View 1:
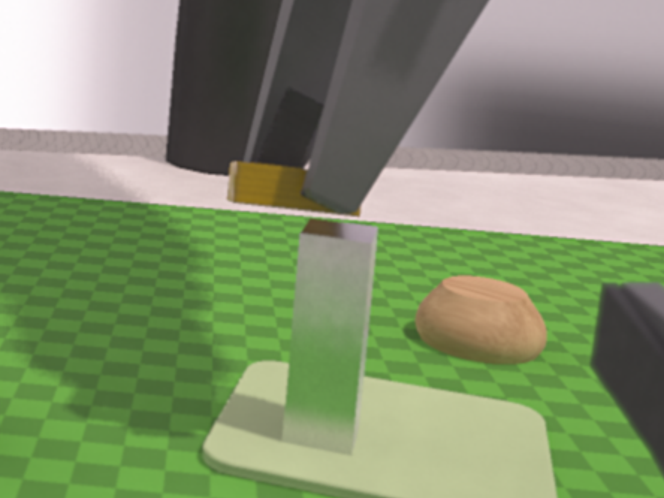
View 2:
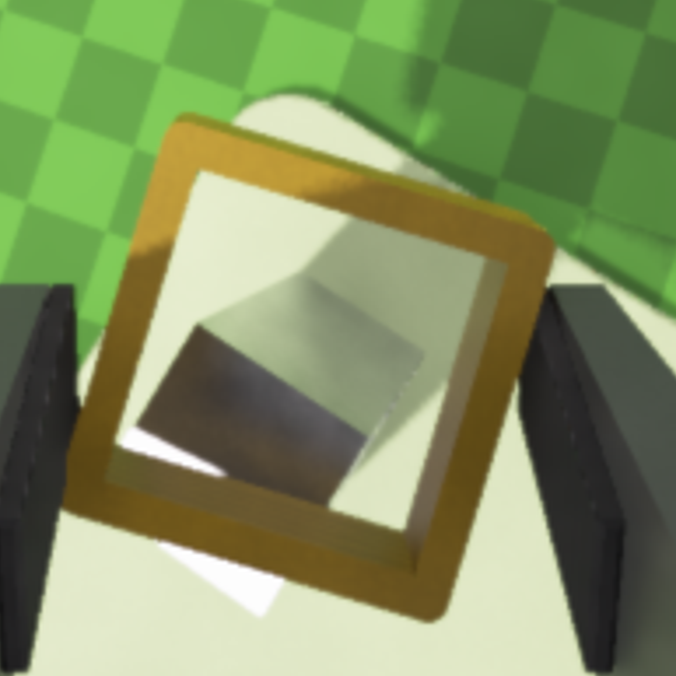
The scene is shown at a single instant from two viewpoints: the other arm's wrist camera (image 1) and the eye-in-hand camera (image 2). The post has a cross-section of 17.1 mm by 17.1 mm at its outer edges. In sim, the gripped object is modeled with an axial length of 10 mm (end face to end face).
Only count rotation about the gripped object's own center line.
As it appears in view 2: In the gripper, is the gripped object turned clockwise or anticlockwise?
Clockwise
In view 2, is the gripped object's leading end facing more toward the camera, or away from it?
Away
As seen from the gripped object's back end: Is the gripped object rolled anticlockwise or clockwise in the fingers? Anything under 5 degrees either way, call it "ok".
Clockwise
